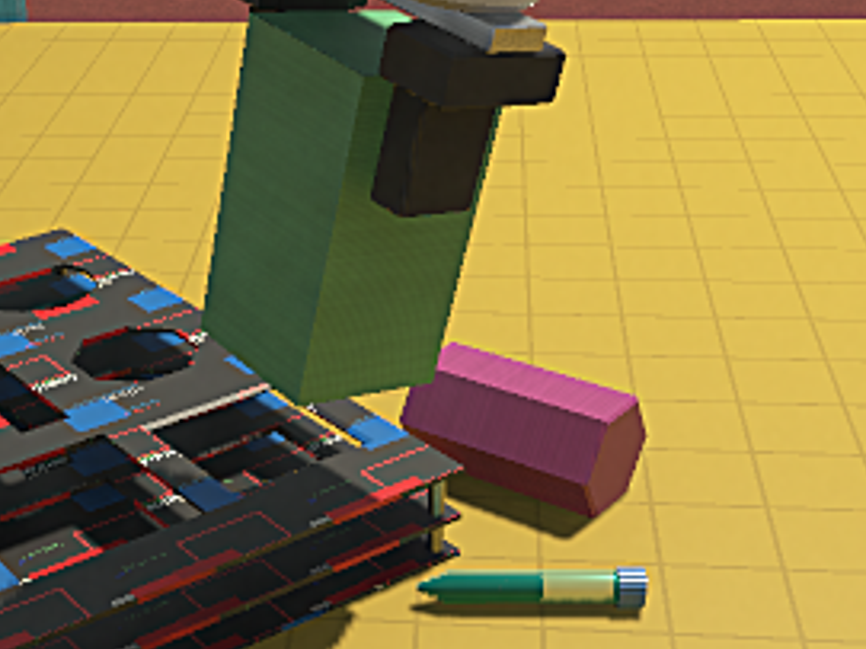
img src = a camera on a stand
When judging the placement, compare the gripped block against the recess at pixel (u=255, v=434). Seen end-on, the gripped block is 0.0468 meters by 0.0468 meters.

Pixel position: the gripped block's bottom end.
(315, 356)
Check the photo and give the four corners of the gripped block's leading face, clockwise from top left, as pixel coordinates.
(199, 329), (332, 310), (432, 383), (296, 407)
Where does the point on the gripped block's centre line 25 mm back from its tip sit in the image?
(332, 271)
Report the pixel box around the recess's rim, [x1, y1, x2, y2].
[147, 383, 365, 490]
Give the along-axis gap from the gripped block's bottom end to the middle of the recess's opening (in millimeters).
40
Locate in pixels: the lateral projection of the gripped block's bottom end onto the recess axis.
(250, 313)
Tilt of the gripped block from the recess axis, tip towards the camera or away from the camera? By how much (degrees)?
0°
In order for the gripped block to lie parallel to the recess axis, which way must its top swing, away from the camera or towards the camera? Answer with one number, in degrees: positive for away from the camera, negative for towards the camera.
0
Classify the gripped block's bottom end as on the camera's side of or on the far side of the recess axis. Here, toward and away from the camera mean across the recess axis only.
Camera's side
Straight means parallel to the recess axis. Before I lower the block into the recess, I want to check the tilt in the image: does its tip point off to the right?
No
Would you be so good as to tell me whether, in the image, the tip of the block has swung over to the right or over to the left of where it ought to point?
It has swung 11° over to the left.
